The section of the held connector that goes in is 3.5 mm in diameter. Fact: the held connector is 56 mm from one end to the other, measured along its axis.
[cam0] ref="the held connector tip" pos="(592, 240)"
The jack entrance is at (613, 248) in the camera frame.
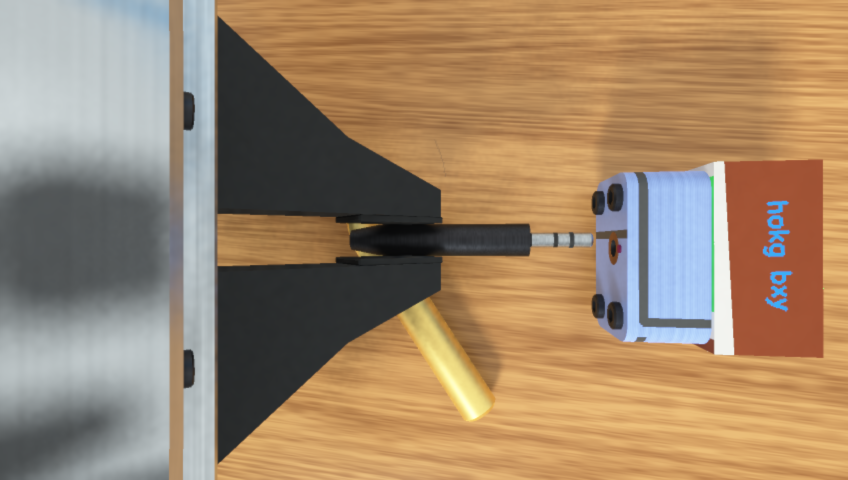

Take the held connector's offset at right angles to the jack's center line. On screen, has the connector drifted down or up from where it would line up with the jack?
Up
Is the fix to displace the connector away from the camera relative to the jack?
Yes
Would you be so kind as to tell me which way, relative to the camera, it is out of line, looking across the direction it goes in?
Toward the camera
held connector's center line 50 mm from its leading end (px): (376, 240)
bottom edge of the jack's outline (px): (613, 257)
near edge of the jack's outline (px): (616, 248)
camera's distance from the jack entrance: 11.1 cm
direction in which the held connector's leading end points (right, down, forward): [0.99, 0.00, -0.13]
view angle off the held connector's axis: 76 degrees
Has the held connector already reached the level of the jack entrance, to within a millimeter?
no
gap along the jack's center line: 6.2 mm
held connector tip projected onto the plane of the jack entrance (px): (620, 240)
